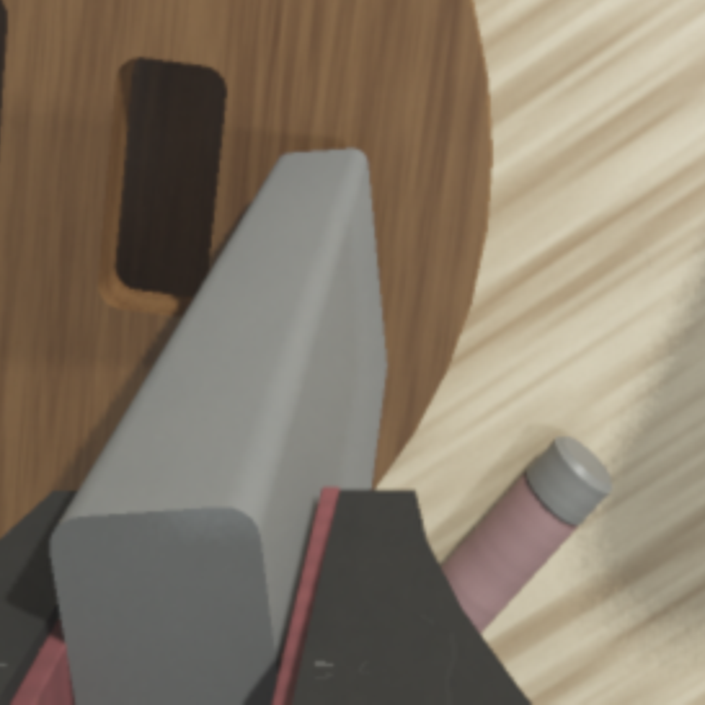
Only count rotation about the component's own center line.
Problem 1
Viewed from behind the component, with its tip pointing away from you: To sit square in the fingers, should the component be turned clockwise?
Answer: yes
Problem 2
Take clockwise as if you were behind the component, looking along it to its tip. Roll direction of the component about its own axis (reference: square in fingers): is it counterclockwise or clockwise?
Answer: counterclockwise
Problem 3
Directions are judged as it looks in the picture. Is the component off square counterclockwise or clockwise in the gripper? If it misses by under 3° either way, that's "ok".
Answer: counterclockwise
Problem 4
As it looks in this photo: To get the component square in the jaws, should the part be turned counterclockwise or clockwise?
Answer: clockwise
